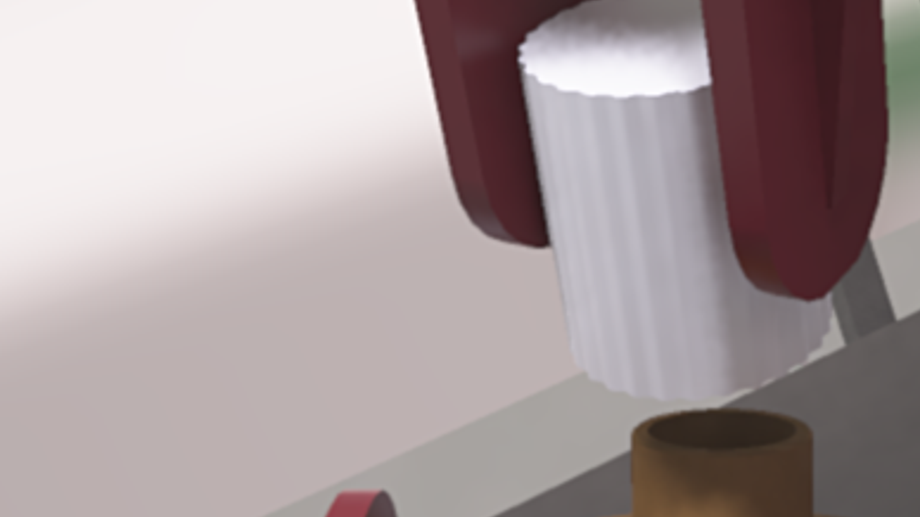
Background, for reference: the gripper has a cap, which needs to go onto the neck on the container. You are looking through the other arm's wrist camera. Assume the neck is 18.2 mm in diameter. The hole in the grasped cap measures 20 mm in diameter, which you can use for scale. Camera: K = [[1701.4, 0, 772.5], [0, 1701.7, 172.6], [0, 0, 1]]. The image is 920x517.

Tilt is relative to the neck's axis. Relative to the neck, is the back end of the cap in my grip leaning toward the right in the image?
No
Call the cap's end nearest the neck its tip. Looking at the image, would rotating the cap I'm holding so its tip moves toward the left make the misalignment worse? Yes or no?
No
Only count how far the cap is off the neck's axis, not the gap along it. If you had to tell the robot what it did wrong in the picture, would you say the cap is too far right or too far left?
I'd say it's too far left.
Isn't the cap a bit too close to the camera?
Yes
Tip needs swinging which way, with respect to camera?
Toward the camera.
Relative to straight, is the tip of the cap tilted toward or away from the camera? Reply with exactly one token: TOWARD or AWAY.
AWAY
